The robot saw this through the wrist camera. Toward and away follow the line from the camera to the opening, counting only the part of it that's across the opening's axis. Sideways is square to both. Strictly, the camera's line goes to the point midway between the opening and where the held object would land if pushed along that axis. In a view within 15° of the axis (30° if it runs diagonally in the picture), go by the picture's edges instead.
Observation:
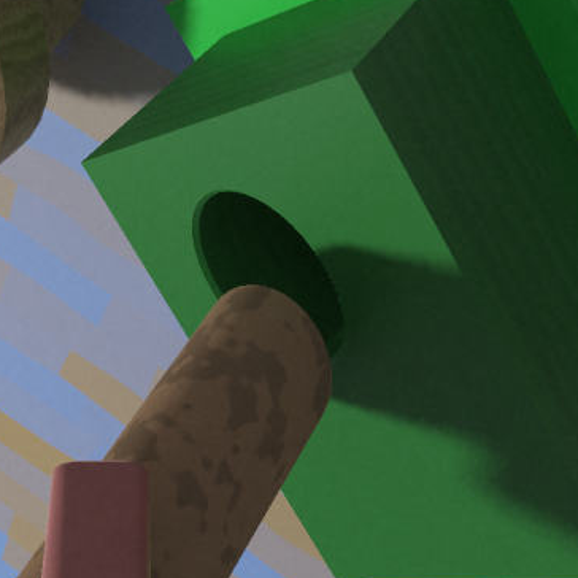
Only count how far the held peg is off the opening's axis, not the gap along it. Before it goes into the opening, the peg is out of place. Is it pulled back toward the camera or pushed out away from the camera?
Pushed out
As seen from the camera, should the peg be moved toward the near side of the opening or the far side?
near
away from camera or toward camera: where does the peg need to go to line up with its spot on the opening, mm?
toward camera, 1.3 mm
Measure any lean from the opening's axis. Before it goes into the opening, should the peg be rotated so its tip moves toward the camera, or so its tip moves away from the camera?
It should be rotated so its tip moves away from the camera.
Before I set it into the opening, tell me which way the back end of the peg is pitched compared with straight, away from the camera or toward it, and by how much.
Away from the camera by 2°
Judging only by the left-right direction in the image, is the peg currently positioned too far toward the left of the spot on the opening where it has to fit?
No
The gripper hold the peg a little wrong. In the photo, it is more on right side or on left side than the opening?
Right side
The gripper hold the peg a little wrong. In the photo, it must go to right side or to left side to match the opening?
Left side
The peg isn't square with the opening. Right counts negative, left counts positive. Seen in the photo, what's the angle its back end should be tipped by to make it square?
3°
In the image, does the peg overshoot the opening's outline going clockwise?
Yes.
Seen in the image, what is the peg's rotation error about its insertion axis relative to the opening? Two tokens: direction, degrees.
clockwise 38
